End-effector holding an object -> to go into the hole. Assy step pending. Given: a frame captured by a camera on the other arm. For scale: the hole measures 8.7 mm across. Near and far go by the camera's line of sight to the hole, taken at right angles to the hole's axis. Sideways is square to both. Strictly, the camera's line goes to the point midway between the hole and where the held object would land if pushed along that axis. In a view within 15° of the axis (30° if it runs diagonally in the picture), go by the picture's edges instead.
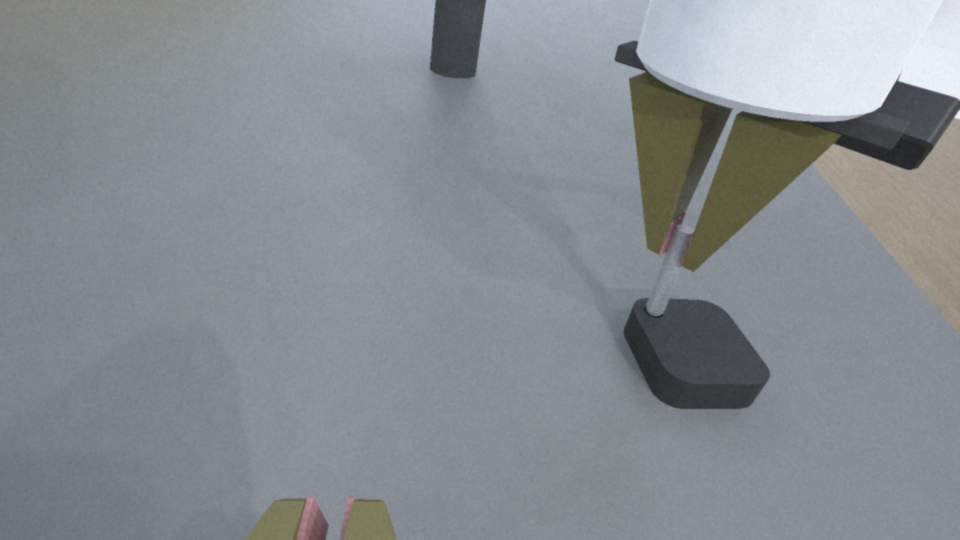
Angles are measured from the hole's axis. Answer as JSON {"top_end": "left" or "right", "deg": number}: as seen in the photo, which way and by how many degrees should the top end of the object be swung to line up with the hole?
{"top_end": "right", "deg": 2}
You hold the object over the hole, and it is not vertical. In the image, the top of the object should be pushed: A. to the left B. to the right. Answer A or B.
B
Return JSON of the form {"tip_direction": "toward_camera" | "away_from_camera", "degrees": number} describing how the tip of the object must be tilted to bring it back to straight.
{"tip_direction": "away_from_camera", "degrees": 3}
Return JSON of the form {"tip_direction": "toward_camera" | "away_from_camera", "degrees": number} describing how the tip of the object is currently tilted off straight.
{"tip_direction": "toward_camera", "degrees": 3}
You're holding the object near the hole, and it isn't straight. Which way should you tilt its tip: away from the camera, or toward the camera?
away
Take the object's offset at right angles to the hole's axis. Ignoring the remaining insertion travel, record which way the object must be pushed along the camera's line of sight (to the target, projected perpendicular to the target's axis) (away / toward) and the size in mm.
Away, 4.6 mm
